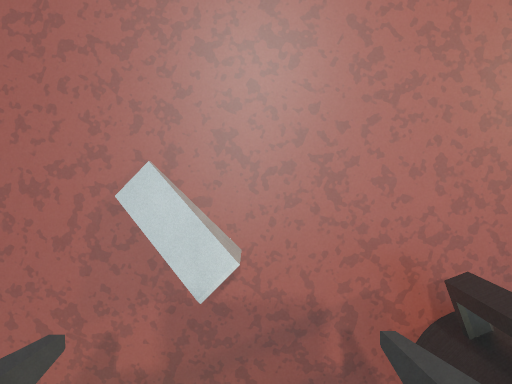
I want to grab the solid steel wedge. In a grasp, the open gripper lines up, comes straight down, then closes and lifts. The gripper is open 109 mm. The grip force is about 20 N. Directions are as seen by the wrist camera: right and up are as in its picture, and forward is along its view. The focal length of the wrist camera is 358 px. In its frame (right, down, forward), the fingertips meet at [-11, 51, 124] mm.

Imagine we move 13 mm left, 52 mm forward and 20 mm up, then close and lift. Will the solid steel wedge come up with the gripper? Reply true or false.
true

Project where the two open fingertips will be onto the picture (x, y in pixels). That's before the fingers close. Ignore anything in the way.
[96, 255] and [318, 253]

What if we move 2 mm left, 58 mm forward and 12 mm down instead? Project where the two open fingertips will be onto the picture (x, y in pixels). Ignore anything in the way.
[121, 316] and [336, 314]

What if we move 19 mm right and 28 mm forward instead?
[144, 314] and [402, 311]
